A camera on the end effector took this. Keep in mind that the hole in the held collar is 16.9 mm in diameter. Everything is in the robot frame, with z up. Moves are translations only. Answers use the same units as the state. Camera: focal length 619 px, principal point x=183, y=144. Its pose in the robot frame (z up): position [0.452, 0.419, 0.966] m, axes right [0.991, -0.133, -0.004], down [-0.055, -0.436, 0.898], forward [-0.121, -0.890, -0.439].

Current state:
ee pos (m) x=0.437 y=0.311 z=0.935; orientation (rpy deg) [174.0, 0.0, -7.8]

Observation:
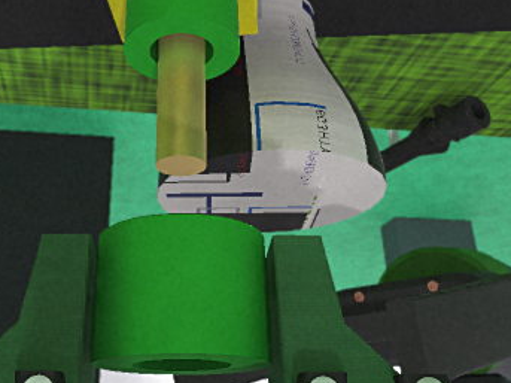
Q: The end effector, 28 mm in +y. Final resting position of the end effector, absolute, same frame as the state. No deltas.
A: x=0.437 y=0.339 z=0.935
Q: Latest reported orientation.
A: [174.0, 0.0, -7.8]
